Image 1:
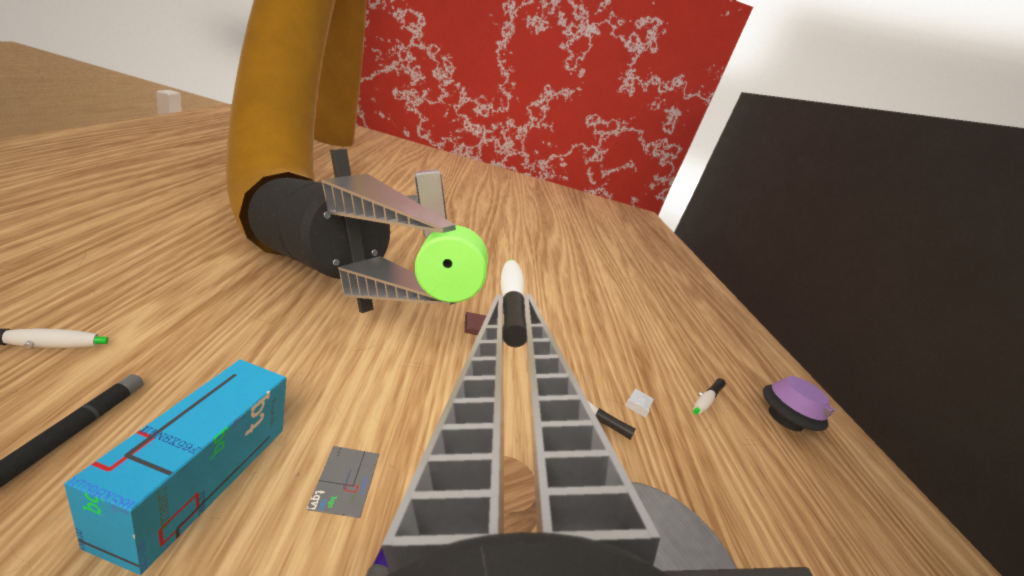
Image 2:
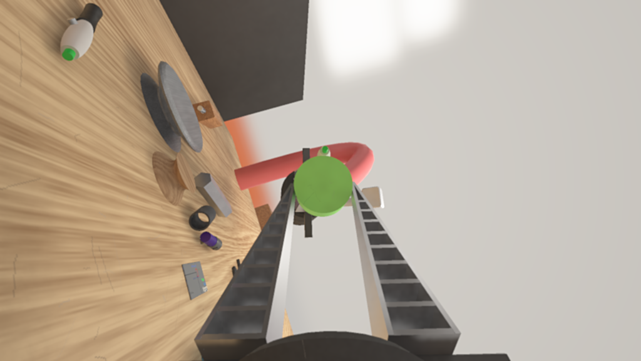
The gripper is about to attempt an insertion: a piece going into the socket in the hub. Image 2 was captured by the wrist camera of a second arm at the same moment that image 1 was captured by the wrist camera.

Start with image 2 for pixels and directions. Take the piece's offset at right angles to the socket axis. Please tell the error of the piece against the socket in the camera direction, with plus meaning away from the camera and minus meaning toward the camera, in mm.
+32.1 mm
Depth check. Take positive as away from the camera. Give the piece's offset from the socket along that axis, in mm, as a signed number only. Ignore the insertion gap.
+32.1
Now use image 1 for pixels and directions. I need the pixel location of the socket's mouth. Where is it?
[447, 263]
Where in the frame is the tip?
[511, 263]
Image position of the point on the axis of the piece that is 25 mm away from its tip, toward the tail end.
[512, 282]
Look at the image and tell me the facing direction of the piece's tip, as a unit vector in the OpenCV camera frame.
[-0.02, -0.42, 0.91]
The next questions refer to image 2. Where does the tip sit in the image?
[325, 148]
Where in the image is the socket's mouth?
[328, 191]
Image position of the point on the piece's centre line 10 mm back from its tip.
[324, 152]
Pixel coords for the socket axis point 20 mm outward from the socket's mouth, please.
[326, 196]
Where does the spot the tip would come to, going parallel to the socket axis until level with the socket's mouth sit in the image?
[325, 148]
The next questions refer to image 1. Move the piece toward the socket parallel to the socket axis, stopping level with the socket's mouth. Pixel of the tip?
[511, 263]
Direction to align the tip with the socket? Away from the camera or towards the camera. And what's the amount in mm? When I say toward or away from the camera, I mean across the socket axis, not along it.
6.2 mm away
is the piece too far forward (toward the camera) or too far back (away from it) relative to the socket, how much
too far forward, 6.2 mm
